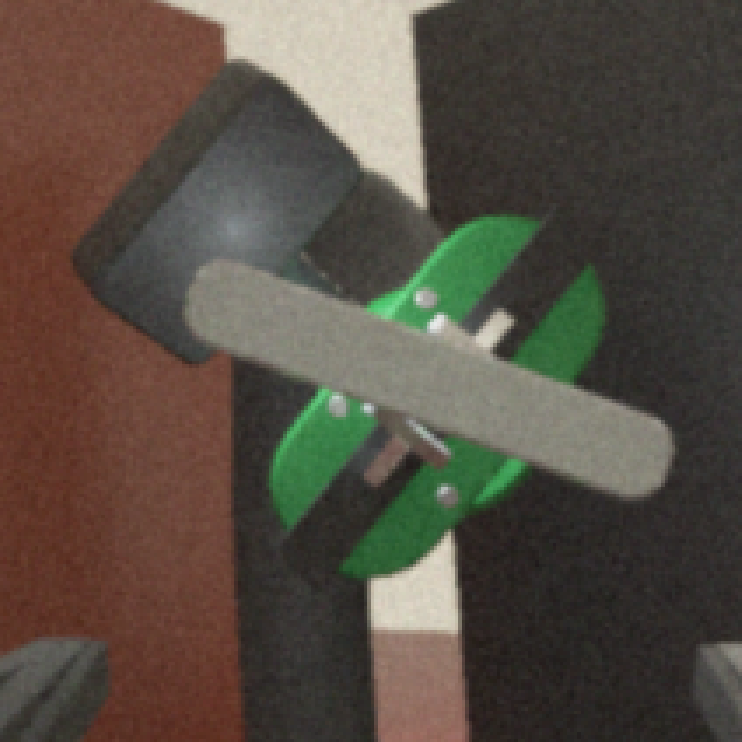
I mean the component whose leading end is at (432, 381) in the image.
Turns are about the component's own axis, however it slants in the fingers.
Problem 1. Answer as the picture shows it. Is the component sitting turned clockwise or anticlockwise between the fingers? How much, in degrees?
Anticlockwise, 19°
